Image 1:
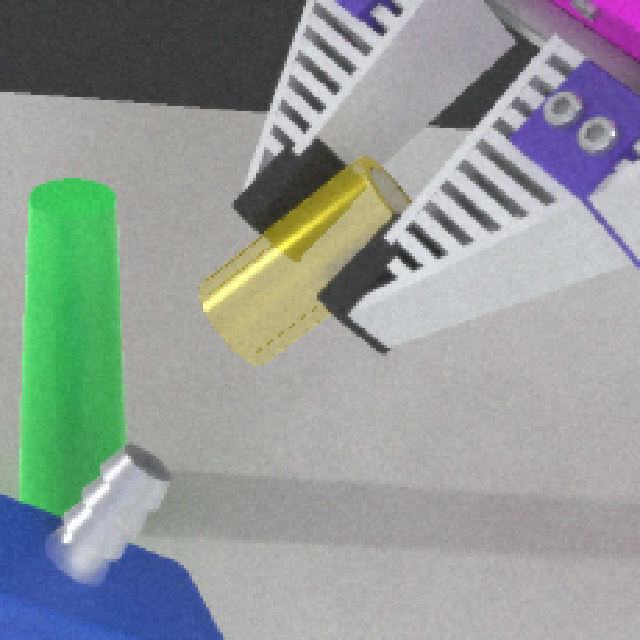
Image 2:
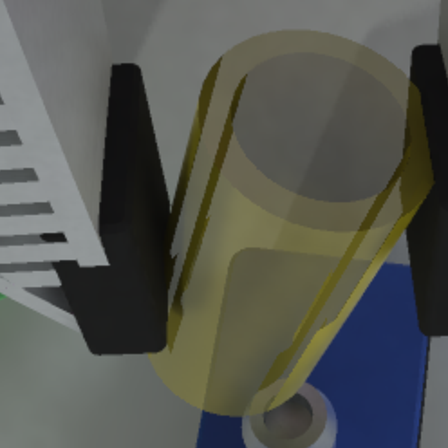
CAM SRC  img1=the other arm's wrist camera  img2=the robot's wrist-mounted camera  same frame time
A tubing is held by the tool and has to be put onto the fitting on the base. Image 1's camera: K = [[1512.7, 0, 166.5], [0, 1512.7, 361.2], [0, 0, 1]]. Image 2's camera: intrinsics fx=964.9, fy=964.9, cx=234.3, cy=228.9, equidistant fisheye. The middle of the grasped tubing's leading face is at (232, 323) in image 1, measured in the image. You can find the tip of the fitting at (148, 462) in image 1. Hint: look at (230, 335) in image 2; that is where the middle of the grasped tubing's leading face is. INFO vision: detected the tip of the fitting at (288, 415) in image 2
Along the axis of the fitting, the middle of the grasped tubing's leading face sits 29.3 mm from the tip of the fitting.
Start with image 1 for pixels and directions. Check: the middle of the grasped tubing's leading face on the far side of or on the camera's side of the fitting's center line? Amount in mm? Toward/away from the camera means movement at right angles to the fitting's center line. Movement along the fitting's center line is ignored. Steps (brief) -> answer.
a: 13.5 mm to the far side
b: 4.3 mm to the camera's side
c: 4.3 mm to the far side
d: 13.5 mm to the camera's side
Image 1: leading end at (232, 323), fitting at (148, 462)
Image 2: leading end at (230, 335), fitting at (288, 415)
Let g be the gap along the axis, d the offset away from image 1's camera, and s the offset to the right in image 1
s ≈ -2.9 mm
In image 1 it looks 29.0 mm out along the axis: 0.94 g + 0.34 d = 29.0
In image 2 it looks 9.1 mm out along the axis: 0.26 g + 0.75 d + 0.6 s = 9.1
Solving: g = 29.3 mm, d = 4.3 mm
Final answer: c
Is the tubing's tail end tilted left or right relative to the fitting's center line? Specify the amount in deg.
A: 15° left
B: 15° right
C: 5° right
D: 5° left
B
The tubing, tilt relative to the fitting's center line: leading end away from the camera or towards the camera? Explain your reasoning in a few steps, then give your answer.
If it were straight, the tubing would be seen about 76° from end-on
It's seen about 70° from end-on
Its tail end leans 76 - 70 = 6° towards the camera, so its leading end points away from the camera
Final answer: Away
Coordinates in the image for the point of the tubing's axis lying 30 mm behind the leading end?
(362, 223)
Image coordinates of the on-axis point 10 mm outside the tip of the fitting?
(179, 420)
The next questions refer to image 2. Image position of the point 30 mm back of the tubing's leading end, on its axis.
(299, 177)
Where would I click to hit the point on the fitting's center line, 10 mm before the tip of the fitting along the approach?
(285, 394)
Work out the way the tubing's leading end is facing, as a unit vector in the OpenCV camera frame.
[-0.19, 0.51, 0.84]
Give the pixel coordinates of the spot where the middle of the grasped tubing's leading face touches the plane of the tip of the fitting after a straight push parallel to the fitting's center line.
(249, 408)
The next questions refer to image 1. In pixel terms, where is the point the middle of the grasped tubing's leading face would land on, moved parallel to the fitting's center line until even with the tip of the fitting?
(140, 446)
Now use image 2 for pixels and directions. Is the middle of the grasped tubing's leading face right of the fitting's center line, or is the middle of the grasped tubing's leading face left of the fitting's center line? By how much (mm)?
Left, 4.9 mm
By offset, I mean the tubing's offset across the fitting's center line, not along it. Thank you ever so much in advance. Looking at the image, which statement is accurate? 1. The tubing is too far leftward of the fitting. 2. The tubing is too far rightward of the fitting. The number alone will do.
1
